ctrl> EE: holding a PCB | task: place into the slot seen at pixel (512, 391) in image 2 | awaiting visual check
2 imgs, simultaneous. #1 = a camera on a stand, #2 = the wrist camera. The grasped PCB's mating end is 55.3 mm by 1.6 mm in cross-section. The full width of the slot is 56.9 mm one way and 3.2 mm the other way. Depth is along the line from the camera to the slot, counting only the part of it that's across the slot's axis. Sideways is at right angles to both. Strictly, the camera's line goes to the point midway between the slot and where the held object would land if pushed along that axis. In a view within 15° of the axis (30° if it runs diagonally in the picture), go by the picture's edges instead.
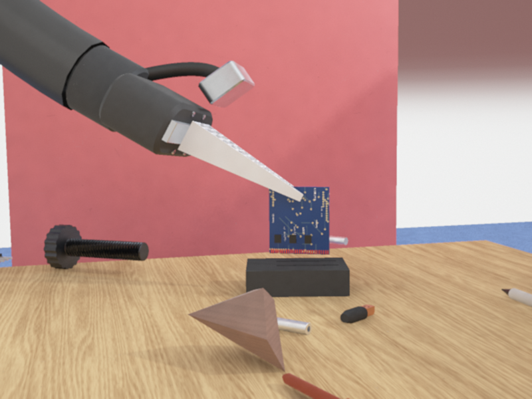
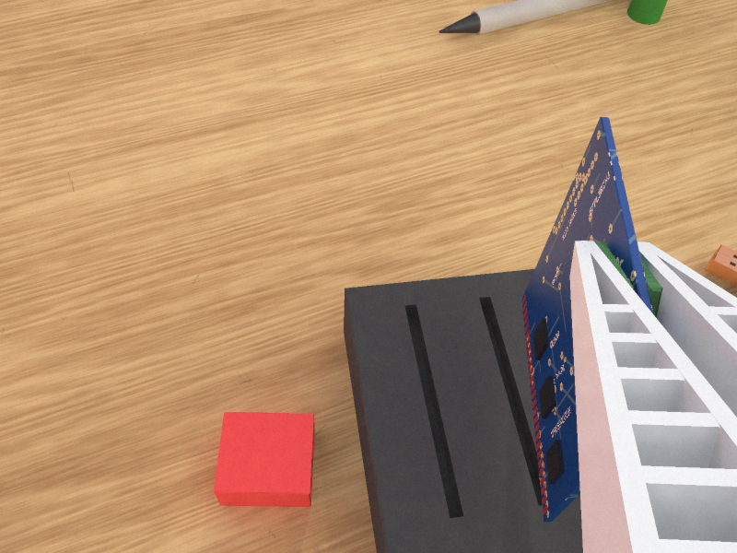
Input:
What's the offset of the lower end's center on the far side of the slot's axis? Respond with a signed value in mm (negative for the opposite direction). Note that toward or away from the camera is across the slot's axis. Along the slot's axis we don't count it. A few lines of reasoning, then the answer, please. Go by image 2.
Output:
Image 2: lower end at [534, 400], slot at [512, 391]
Image 1: lower end at [299, 253], slot at [307, 265]
Let g be the gap along the axis, d the offset away from image 2's camera, and s the offset to the right in image 2
s ≈ 5.6 mm
In image 2 it looks 0.6 mm out along the axis: 0.48 g + 0.88 d - 0.03 s = 0.6
In image 1 it looks 10.5 mm out along the axis: 0.98 g - 0.12 d - 0.16 s = 10.5
Solving: g = 11.0 mm, d = -5.1 mm
So: -5.1
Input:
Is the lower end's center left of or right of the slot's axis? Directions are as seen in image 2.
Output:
Right
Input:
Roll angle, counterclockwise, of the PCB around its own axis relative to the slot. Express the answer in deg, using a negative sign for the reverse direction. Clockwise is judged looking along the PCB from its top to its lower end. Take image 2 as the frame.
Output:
-11
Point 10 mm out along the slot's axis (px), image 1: [307, 254]
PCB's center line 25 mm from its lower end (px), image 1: [299, 226]
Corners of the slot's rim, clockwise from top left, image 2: [478, 297], [490, 296], [552, 503], [538, 505]
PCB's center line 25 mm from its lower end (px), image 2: [565, 349]
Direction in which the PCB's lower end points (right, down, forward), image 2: [-0.04, 0.56, 0.83]
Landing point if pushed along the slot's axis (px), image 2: [523, 418]
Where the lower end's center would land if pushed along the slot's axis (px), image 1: [299, 265]
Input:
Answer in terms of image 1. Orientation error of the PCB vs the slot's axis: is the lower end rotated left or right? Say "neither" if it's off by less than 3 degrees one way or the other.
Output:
neither
